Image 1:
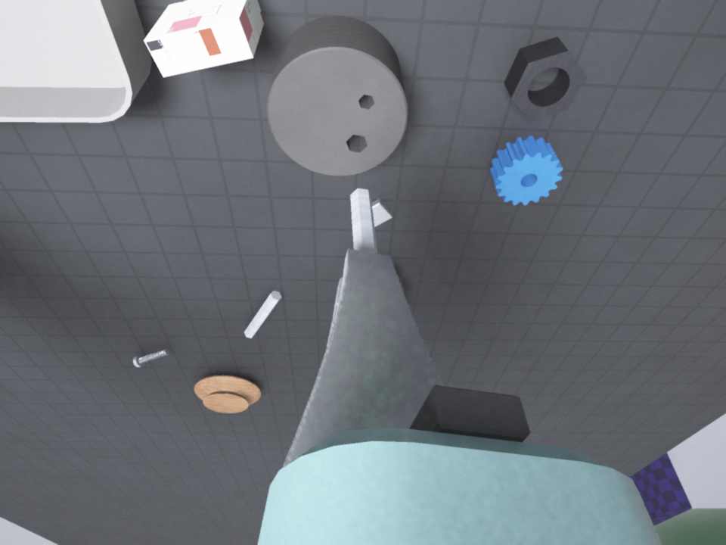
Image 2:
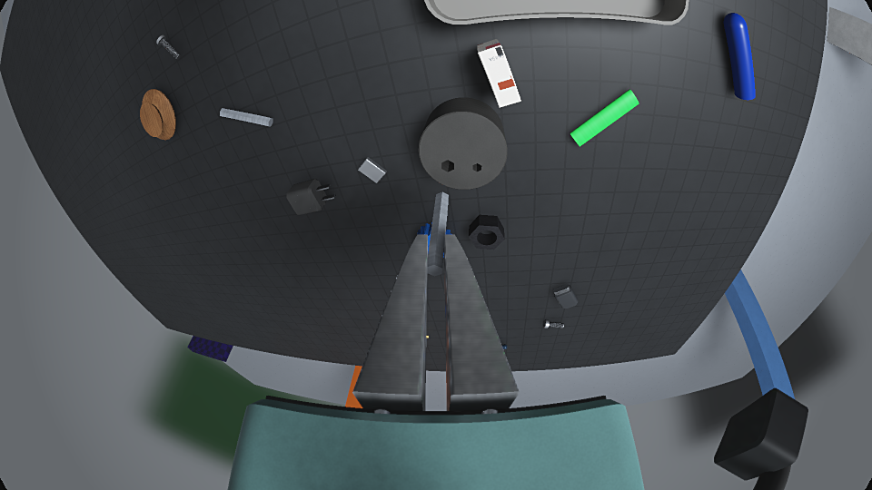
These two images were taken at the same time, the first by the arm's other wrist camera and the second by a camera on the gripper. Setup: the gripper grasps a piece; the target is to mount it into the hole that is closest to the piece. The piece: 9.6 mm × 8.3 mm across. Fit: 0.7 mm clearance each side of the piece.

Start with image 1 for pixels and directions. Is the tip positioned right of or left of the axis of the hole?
right

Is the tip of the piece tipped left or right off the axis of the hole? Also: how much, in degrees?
2.0° left

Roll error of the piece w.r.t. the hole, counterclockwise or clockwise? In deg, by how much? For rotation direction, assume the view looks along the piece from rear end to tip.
0.9° clockwise

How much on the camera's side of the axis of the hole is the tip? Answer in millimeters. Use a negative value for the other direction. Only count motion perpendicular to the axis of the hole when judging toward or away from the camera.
-1

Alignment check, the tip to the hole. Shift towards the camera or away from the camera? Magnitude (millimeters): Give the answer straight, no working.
1 mm towards
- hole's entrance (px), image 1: (356,143)
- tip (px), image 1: (360,196)
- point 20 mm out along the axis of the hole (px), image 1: (357,167)
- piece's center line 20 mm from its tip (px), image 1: (363,226)
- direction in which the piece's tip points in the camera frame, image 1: [-0.06, -0.74, 0.68]
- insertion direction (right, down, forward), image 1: [-0.02, -0.75, 0.66]
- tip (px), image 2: (442,197)
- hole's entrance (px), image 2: (447,166)
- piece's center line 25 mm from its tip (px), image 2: (439,222)
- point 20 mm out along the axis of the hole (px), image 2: (445,179)
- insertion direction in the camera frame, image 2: [0.11, -0.70, 0.71]
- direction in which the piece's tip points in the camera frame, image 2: [0.08, -0.72, 0.69]
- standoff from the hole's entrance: 41 mm
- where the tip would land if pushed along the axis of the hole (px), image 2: (447,167)
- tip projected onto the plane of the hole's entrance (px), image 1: (359,145)

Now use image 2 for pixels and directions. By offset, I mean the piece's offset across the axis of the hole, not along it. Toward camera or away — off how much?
1 mm away from the camera.
